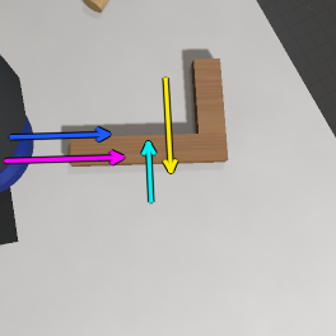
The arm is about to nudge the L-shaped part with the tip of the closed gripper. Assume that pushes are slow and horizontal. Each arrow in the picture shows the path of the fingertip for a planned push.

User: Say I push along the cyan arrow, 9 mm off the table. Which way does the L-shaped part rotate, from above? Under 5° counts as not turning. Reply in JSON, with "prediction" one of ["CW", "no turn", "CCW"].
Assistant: {"prediction": "CW"}
